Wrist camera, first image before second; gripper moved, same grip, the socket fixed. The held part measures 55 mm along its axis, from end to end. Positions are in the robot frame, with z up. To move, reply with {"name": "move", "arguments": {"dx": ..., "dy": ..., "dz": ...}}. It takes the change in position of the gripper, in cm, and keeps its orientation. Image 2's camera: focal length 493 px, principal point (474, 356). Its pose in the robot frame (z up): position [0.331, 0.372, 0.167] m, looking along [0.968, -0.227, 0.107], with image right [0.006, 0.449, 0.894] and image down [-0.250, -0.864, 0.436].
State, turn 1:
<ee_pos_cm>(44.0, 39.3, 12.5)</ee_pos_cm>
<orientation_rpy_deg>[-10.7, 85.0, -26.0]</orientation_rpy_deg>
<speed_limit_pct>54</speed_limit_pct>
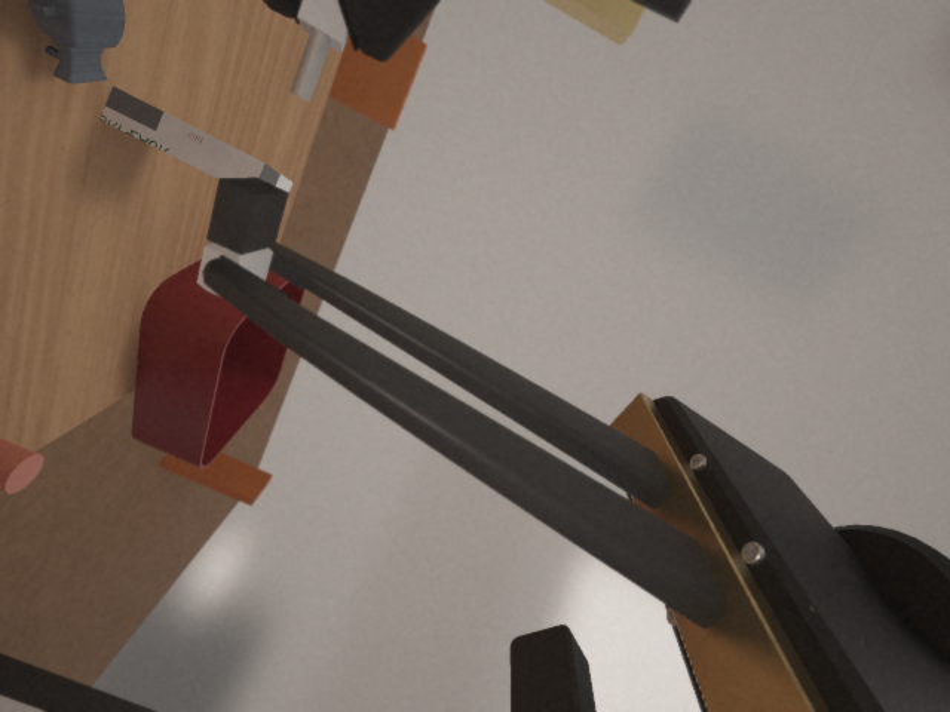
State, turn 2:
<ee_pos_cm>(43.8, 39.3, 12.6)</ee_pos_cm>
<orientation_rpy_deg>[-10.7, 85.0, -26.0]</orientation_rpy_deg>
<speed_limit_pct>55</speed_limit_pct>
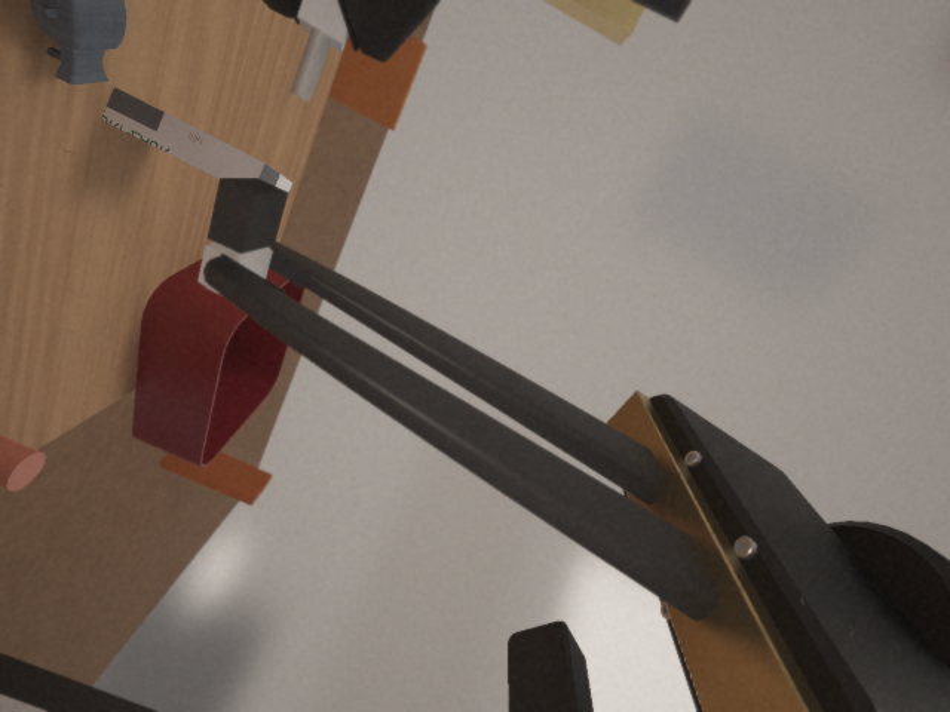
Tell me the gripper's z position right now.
12.6 cm
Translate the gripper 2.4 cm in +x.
{"name": "move", "arguments": {"dx": 2.4, "dy": 0.0, "dz": 0.0}}
